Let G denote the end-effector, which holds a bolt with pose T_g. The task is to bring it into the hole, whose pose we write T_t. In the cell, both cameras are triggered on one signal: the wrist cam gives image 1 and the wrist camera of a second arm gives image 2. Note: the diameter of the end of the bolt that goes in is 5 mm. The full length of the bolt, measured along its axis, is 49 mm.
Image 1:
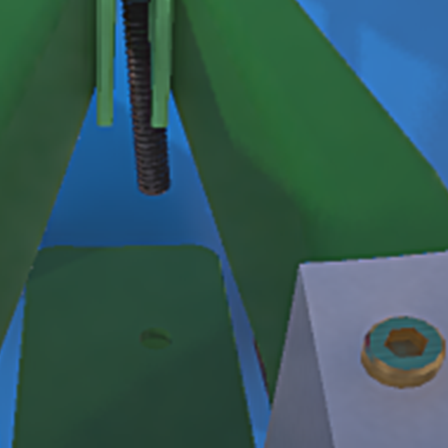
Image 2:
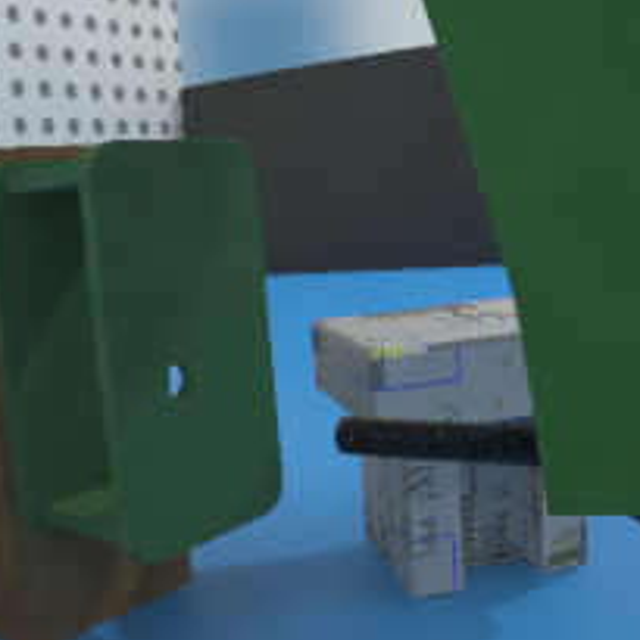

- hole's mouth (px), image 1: (155, 338)
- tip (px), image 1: (154, 187)
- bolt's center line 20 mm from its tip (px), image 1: (144, 73)
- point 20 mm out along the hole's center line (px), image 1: (159, 245)
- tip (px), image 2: (343, 434)
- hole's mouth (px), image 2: (179, 381)
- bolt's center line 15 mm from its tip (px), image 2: (455, 441)
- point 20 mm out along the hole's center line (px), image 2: (291, 390)
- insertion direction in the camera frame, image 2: [-0.77, 0.02, 0.64]
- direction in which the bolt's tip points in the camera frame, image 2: [-0.82, 0.03, 0.57]
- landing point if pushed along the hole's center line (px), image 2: (187, 417)
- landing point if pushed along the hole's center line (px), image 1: (149, 316)
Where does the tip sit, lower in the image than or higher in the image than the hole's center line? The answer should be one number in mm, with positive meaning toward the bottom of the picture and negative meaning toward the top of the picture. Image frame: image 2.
4.9
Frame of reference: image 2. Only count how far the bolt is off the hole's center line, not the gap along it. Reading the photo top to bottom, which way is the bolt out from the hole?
Toward the bottom
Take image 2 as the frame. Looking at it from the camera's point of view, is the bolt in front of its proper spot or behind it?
behind
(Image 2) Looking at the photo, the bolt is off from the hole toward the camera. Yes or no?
No
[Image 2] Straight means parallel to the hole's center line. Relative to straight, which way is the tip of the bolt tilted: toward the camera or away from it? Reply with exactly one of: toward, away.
toward
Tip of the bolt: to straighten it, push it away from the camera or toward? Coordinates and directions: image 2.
Away
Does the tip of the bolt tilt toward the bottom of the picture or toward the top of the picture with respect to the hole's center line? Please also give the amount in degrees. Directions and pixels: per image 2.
1.5° down
